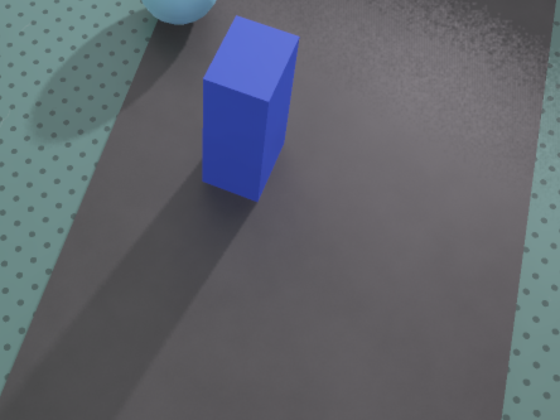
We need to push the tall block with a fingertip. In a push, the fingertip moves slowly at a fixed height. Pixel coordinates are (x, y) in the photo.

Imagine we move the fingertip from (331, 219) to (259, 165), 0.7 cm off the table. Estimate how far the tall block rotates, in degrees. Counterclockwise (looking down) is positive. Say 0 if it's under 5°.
0

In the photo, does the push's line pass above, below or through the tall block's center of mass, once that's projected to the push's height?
Through it

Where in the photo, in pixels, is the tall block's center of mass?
(247, 113)

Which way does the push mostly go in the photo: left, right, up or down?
left
